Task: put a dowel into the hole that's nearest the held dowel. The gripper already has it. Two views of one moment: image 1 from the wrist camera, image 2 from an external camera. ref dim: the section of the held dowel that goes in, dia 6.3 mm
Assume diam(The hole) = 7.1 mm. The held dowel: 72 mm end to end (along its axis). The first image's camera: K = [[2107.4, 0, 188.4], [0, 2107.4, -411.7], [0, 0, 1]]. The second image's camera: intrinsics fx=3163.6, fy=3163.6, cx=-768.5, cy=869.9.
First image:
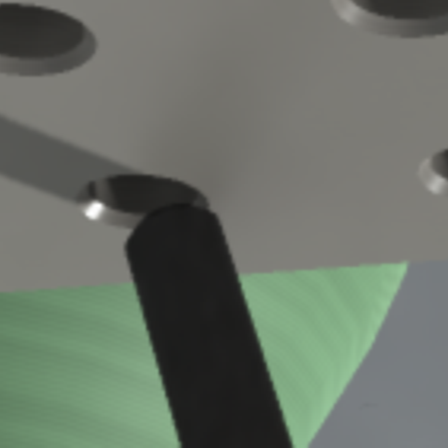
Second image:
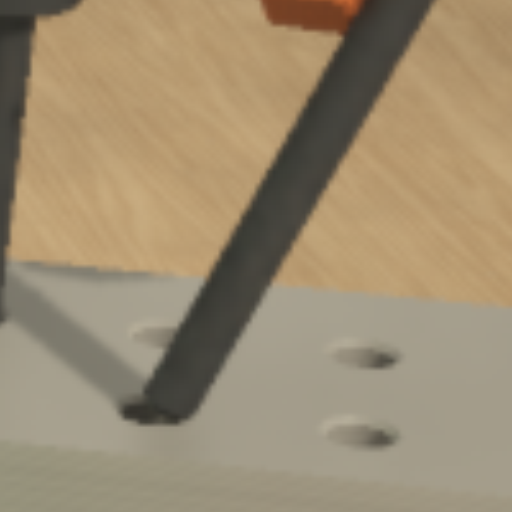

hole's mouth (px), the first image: [142, 202]
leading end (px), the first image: [168, 223]
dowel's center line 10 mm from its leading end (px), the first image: [212, 365]
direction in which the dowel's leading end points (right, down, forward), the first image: [-0.27, -0.64, 0.72]
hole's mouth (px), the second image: [152, 409]
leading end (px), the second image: [165, 409]
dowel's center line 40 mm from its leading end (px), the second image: [351, 84]
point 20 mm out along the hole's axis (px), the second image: [177, 240]
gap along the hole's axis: 0.9 mm
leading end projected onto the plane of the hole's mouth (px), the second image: [164, 416]
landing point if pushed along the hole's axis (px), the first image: [169, 210]

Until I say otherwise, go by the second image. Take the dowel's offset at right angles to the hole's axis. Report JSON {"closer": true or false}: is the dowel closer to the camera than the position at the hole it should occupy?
{"closer": true}

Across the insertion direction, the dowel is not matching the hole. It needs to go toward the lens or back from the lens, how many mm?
Back from the lens, 1.5 mm.

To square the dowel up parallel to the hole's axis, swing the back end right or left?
left

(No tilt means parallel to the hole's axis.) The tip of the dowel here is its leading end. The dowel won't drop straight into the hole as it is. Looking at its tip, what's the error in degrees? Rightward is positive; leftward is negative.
-19.8°
